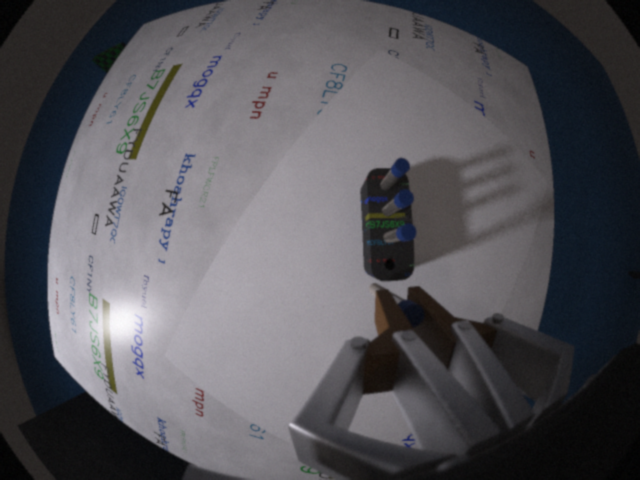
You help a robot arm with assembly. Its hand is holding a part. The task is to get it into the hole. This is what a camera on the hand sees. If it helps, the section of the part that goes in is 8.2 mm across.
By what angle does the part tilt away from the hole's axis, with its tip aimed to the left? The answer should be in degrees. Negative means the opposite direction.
-0.1
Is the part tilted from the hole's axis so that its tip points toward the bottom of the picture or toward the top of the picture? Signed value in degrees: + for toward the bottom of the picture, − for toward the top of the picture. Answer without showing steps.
+0.2
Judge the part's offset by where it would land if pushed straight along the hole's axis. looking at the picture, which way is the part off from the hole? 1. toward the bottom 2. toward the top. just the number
1
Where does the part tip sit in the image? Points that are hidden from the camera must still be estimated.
(374, 288)
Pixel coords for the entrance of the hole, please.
(390, 264)
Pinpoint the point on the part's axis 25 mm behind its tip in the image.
(382, 294)
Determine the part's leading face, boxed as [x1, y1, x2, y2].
[369, 283, 379, 293]
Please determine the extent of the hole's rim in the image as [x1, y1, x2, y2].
[384, 258, 395, 270]
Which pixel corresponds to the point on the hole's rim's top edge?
(390, 258)
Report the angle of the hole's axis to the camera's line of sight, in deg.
15.9
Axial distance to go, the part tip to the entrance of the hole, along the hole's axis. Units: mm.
Unclear at this size: about 4 to 23 mm. A closer look would help.
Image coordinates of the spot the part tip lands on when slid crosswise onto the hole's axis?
(393, 264)
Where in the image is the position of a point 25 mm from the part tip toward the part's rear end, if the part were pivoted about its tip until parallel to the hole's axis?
(382, 294)
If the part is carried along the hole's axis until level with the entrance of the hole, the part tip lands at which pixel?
(372, 286)
